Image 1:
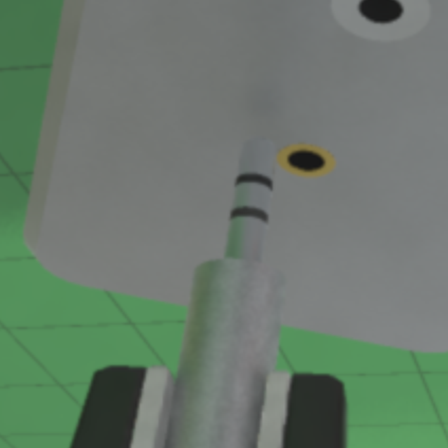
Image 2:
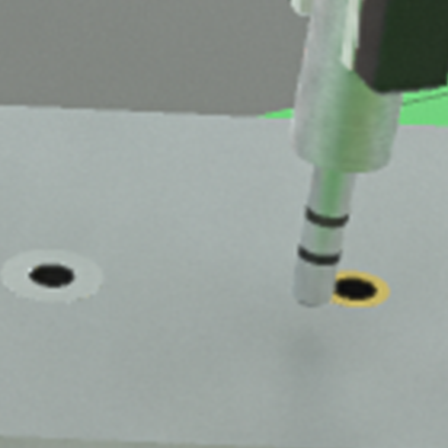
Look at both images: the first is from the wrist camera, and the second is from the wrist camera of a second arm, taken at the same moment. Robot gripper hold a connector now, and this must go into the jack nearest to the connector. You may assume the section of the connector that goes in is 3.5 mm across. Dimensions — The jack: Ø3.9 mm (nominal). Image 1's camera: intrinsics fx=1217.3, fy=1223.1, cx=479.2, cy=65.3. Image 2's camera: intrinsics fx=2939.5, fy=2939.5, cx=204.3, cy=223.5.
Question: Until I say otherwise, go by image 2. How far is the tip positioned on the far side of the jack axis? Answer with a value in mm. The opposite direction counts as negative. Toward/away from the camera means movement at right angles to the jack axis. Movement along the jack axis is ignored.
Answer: -5.9

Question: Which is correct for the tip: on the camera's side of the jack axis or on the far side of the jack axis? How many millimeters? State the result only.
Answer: Camera's side, 5.9 mm

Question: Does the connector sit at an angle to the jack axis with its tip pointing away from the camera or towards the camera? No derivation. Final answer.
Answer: Towards

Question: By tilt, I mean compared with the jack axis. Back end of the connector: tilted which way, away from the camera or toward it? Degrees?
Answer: Away from the camera, 3°

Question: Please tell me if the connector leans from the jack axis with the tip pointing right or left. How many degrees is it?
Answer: Left, 5 deg

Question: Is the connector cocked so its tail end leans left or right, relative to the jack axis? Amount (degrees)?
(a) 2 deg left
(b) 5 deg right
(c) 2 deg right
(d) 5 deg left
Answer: b

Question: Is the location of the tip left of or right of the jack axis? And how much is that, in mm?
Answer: Left, 3.5 mm

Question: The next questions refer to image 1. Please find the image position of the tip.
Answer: (260, 143)

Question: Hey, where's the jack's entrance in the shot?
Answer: (306, 160)

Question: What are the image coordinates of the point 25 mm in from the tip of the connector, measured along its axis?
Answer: (222, 397)

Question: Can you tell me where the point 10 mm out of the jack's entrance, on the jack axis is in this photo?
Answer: (293, 246)

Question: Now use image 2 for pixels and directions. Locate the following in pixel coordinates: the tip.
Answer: (310, 299)

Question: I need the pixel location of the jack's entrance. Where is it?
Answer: (354, 289)

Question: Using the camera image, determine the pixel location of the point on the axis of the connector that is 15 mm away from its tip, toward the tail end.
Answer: (341, 137)

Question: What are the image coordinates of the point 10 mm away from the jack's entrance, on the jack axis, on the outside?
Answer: (365, 185)

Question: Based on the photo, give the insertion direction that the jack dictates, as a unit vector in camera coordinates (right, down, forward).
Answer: [-0.07, 0.87, 0.50]

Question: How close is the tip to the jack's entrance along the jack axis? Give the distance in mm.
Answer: 2.1 mm

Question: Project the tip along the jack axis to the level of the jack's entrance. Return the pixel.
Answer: (308, 321)

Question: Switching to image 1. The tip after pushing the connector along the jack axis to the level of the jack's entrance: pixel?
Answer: (263, 125)

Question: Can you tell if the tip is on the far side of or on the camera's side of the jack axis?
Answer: Camera's side

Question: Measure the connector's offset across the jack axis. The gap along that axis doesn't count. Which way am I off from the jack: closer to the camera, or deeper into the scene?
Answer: Closer to the camera.

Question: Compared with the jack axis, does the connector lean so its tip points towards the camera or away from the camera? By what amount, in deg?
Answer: Towards, 5 deg

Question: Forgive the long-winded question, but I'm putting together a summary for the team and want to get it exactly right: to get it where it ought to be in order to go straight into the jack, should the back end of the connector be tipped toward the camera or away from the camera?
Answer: Toward
